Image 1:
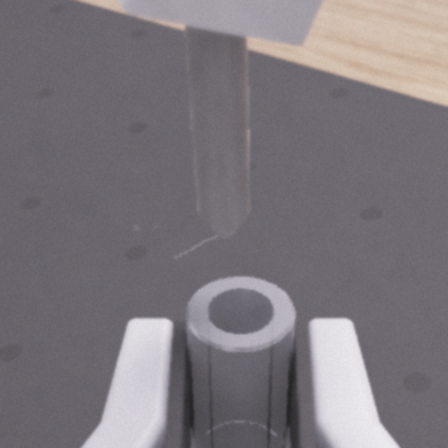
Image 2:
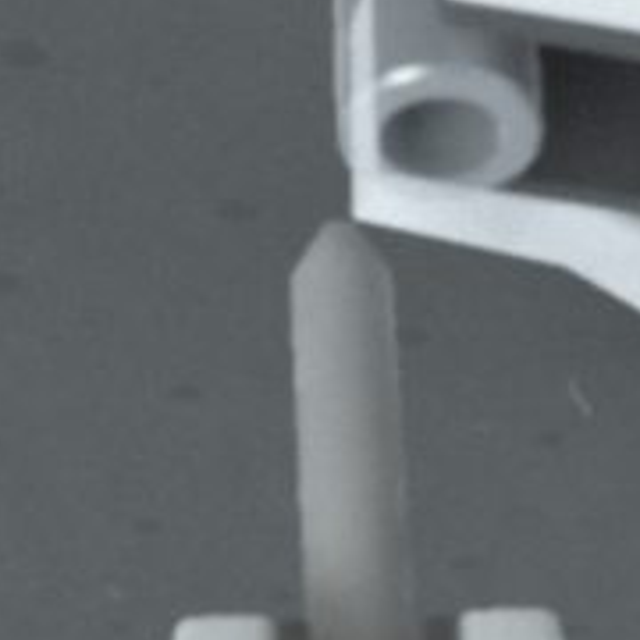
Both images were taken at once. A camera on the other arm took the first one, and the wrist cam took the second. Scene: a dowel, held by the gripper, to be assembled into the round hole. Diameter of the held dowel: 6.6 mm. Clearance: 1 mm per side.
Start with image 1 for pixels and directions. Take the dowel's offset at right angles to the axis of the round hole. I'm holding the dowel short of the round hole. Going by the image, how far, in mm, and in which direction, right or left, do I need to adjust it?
1.9 mm, right
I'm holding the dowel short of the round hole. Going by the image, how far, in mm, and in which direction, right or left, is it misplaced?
1.9 mm, left
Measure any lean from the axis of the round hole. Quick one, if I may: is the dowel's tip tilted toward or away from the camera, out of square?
Away
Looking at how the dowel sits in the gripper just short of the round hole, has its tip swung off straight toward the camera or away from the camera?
Its tip has swung 2° away from the camera.
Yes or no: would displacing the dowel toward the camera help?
Yes
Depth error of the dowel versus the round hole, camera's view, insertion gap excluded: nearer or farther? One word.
farther
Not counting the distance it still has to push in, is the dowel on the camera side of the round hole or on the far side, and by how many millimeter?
On the far side, 6.7 mm.
